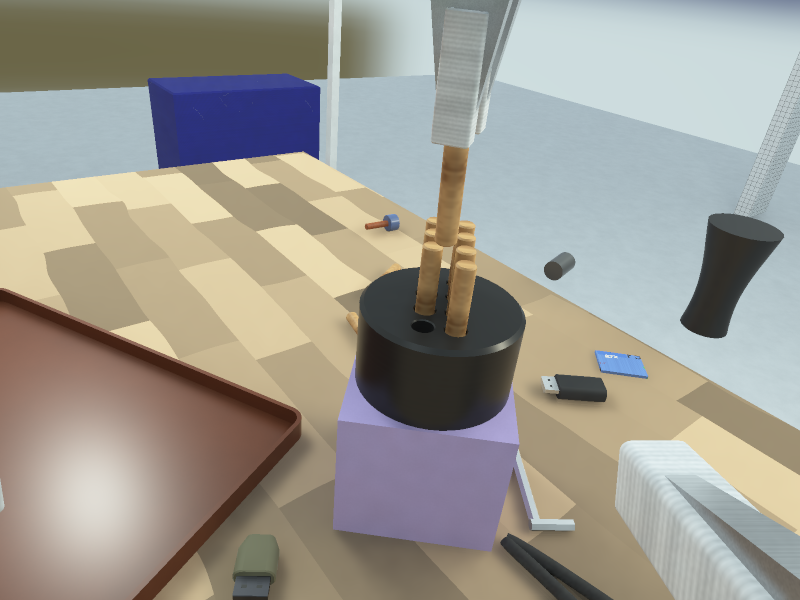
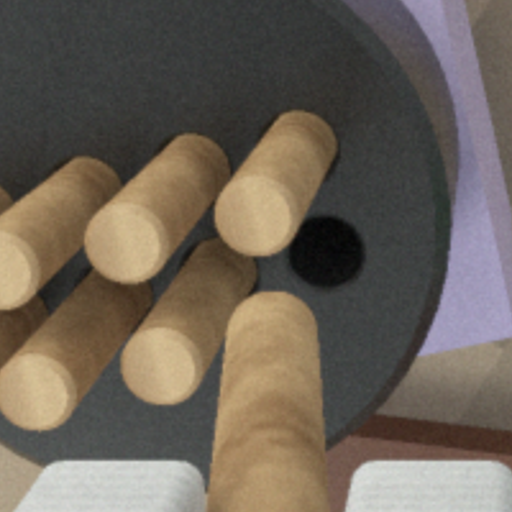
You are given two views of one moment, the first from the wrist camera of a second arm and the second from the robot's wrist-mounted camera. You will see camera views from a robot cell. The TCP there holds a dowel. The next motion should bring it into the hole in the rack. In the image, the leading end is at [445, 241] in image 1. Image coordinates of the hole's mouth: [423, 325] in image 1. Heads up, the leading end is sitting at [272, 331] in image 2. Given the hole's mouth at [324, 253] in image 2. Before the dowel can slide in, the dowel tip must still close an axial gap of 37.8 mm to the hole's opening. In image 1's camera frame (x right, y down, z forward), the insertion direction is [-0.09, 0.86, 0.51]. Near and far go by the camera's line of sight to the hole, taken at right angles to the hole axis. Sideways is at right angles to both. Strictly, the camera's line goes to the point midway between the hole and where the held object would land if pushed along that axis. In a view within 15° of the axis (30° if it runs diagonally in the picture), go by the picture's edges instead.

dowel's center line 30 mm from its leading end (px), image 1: [454, 166]
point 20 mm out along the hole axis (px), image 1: [428, 282]
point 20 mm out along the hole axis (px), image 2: [301, 310]
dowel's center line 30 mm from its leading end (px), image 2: [269, 476]
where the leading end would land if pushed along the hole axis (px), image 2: [323, 218]
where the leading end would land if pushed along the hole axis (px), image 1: [433, 328]
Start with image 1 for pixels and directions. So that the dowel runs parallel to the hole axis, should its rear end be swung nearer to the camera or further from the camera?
further
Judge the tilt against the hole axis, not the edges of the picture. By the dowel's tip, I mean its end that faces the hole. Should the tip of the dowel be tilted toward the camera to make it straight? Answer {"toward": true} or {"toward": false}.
{"toward": true}
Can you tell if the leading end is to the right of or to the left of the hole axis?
right
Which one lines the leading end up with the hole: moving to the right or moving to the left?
left
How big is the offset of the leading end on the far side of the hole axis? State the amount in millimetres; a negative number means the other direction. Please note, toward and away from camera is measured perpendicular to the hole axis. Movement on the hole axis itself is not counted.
-0.7
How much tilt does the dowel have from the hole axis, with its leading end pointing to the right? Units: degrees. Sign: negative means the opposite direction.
1
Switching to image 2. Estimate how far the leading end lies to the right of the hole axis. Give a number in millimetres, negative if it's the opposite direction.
-1.8
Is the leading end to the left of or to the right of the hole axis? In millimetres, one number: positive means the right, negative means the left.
-1.8
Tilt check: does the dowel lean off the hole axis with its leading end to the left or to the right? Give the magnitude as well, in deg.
left, 8°
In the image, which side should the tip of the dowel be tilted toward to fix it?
Right
